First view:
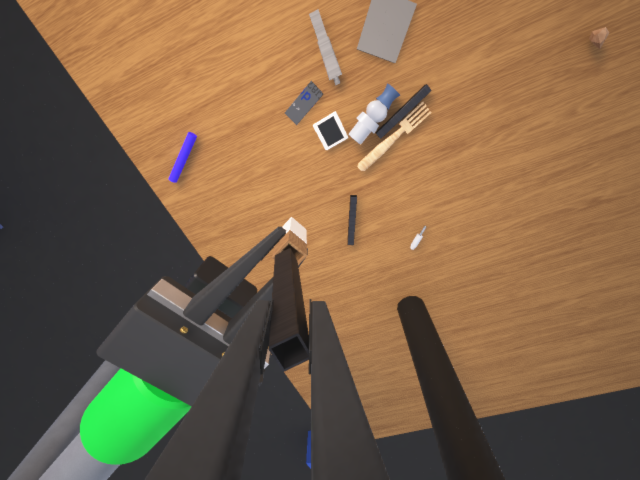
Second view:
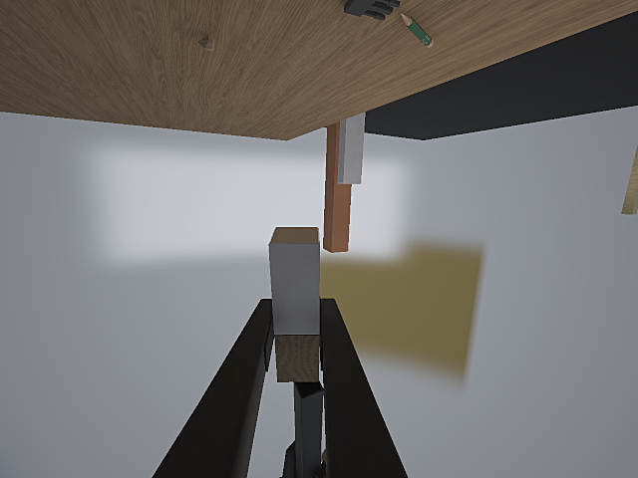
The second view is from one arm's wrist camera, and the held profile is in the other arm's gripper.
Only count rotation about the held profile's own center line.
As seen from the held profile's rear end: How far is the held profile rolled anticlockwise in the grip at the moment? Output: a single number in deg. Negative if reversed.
+27
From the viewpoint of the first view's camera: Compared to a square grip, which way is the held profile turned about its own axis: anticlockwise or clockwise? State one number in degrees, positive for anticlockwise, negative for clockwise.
+27
